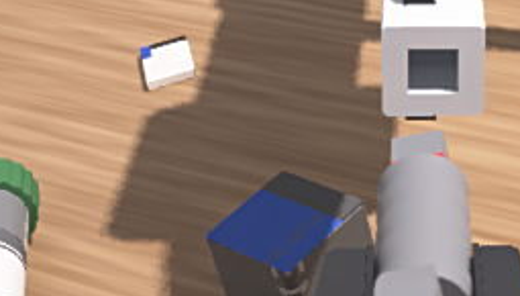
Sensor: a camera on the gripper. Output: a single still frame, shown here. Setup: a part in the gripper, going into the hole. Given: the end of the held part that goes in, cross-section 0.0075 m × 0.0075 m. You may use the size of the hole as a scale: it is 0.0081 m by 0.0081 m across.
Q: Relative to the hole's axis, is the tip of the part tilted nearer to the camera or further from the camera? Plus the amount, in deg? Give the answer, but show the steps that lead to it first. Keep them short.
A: If it were straight, the part would be seen about 32° from end-on
It's seen about 32° from end-on
Its tail end leans 32 - 32 = 0°
=> 0°
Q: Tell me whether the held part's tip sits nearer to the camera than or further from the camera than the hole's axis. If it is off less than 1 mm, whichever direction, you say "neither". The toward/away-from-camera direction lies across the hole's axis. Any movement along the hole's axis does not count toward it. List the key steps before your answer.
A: Tip at [422, 154], hole at [433, 71]
Gap along the axis ≈ 18.3 mm
Pushed straight in, it lands at [422, 92]
Its miss has a component of 20.6 px further from the camera
Scale that way ≈ 5.53 px/mm
Offset = 20.6 / 5.53 = 3.7 mm
=> further
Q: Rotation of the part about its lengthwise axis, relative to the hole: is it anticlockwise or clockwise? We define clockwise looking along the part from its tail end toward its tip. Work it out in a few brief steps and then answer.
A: Across its tip, its midline runs from [397, 159] to [447, 149]
Matched to the hole, that would run from [396, 154] to [448, 153]
So it's rolled about 12° anticlockwise
=> anticlockwise
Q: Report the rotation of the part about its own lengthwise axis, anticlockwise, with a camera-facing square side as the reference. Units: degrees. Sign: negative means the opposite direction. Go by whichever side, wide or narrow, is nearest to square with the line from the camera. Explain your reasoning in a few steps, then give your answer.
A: Across its tip, its midline runs from [397, 159] to [447, 149]
Square to the camera, that would run from [396, 154] to [448, 153]
So it's rolled about 12° anticlockwise
=> 12
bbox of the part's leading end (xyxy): [391, 128, 452, 180]
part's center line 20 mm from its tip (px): [423, 235]
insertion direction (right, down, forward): [-0.07, -0.45, 0.89]
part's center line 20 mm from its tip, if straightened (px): [423, 235]
